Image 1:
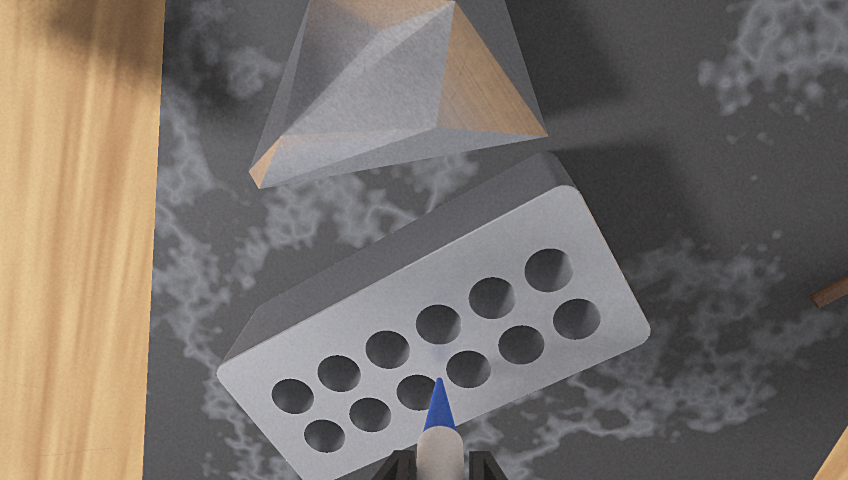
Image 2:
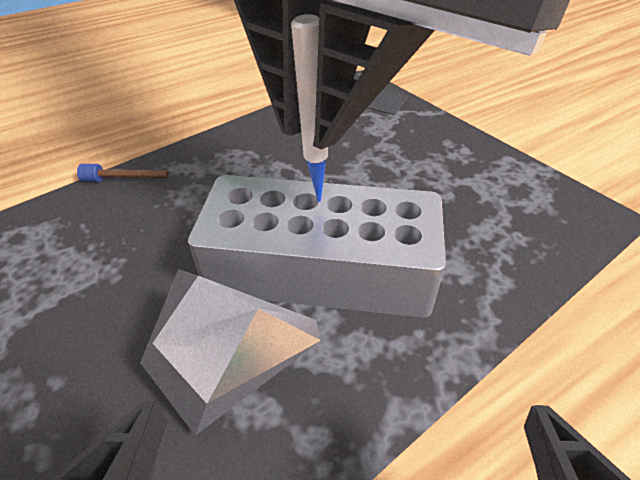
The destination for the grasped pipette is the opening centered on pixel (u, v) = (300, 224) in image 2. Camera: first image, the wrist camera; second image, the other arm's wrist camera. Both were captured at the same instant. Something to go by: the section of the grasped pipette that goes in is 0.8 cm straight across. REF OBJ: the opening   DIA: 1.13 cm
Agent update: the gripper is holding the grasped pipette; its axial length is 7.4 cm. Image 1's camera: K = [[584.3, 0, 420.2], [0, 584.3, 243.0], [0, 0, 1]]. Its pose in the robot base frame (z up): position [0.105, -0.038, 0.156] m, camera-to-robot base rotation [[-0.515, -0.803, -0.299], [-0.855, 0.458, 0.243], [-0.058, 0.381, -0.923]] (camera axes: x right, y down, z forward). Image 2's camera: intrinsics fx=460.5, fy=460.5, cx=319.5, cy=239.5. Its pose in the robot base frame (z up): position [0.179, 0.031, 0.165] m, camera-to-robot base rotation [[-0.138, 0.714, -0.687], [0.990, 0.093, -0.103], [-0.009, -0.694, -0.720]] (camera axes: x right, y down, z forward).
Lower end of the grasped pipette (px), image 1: (439, 380)
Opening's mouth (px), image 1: (438, 324)
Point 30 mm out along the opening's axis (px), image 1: (434, 402)
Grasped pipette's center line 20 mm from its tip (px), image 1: (439, 433)
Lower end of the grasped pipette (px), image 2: (319, 200)
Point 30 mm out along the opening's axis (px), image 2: (296, 166)
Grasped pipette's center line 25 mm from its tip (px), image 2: (315, 151)
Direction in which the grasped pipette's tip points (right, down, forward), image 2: [0.05, 0.70, 0.72]
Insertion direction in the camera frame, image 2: [0.01, 0.69, 0.72]
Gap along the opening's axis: 4 mm
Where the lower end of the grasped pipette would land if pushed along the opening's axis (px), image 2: (319, 207)
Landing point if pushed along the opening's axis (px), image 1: (439, 370)

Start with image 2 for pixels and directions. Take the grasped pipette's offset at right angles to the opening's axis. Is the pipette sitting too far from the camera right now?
Yes

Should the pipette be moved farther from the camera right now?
No

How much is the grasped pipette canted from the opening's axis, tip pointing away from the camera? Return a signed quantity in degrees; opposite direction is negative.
-0.2

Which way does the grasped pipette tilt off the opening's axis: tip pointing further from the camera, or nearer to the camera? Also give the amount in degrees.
0.2° nearer

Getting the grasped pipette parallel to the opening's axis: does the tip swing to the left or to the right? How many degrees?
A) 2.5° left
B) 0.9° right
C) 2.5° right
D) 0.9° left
A

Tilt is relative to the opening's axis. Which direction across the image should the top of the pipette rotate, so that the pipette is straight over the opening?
Right

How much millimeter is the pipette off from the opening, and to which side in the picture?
8 mm to the right

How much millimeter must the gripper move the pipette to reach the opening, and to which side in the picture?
8 mm to the left
